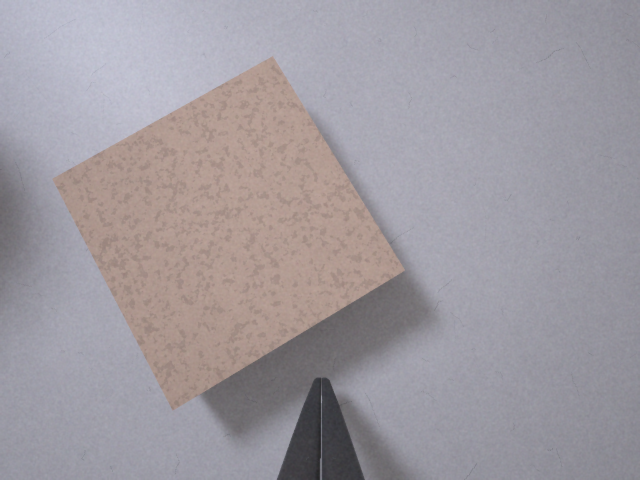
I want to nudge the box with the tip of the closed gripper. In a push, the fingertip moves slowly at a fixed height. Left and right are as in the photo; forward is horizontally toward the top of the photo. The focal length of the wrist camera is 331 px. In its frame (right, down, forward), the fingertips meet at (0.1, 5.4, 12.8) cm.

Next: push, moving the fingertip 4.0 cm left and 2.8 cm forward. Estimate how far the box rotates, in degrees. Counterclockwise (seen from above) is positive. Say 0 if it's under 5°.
-17

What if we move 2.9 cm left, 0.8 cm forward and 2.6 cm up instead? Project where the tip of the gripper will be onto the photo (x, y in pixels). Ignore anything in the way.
(228, 381)
